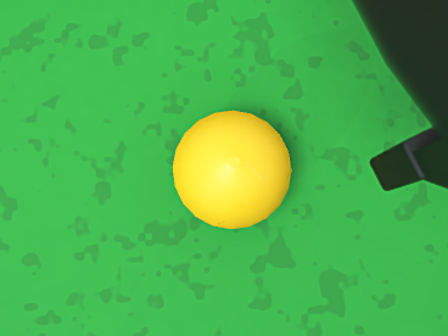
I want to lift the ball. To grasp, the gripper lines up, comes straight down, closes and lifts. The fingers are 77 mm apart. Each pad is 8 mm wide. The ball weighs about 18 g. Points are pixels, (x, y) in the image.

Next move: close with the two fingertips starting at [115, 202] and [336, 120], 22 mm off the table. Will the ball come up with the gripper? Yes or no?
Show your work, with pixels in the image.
Way in: clear.
The fingers overlap it by 16 mm from their tips.
Width at the pads: 37 mm
Once gripped, the pads press on it about 10° from head-on.
Weight: about 18 g
Center of mass: [231, 169], 3 mm horizontally from the middle of where it's gripped
The pads can hold that.
Answer: Yes
